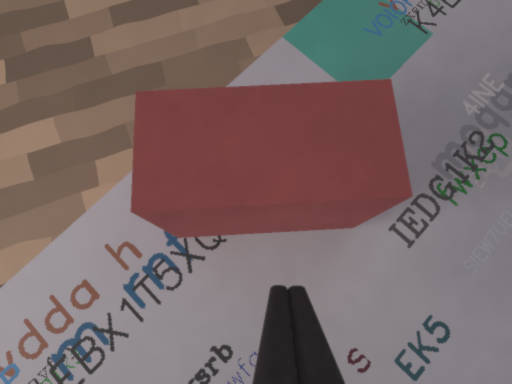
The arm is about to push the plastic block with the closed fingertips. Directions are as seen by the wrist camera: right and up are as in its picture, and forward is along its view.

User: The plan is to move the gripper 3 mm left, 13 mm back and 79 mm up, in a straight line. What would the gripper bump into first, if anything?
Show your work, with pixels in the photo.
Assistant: Path of the gripper's tip: (286, 302) to (281, 33)
Height above the table: 39 mm to 72 mm
After 25 mm, a finger hits the plastic block at (274, 205).
Answer: The plastic block

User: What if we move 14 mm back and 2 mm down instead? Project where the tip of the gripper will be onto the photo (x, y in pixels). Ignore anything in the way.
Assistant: (291, 324)

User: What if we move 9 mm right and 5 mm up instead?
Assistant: (315, 286)
